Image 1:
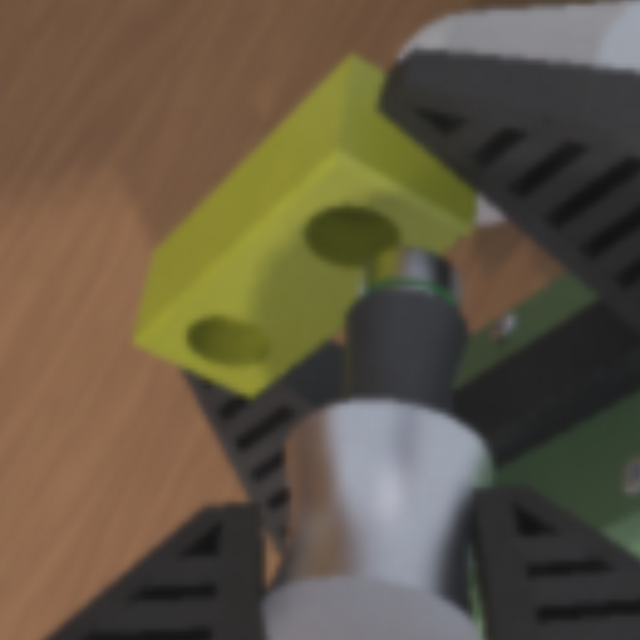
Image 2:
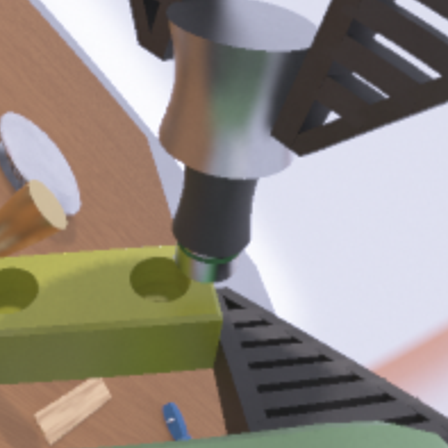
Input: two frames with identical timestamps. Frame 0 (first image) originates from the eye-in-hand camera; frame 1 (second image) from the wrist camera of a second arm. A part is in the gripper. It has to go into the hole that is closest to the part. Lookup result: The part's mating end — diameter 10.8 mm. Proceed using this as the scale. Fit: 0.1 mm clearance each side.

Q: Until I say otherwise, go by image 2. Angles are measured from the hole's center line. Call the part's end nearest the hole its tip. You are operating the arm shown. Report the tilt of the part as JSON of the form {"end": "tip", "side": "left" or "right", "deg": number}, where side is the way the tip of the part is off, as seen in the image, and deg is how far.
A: {"end": "tip", "side": "left", "deg": 2.0}

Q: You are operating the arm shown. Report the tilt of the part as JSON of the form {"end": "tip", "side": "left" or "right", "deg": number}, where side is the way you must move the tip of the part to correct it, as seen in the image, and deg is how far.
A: {"end": "tip", "side": "right", "deg": 2.0}

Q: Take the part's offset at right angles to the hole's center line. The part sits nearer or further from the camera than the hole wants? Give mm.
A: Nearer, 2 mm.

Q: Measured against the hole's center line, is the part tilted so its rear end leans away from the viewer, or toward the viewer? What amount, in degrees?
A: away, 4.2°

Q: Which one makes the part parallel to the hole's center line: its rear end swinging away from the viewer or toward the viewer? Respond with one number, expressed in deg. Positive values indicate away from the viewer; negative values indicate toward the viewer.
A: -4.2

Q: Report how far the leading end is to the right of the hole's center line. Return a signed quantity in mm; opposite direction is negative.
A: +8

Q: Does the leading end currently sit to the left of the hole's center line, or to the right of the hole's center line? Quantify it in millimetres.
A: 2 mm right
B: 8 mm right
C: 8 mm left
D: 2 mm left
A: B
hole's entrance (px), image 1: [352, 238]
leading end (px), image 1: [412, 280]
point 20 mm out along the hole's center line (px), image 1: [332, 386]
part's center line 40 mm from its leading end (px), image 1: [369, 614]
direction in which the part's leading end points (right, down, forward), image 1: [0.10, -0.81, 0.58]
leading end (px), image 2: [205, 262]
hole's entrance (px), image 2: [160, 278]
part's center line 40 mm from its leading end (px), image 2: [242, 34]
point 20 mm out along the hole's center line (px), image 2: [165, 193]
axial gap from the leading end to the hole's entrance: 8 mm
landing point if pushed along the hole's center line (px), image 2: [201, 293]
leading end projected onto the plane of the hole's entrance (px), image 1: [418, 224]
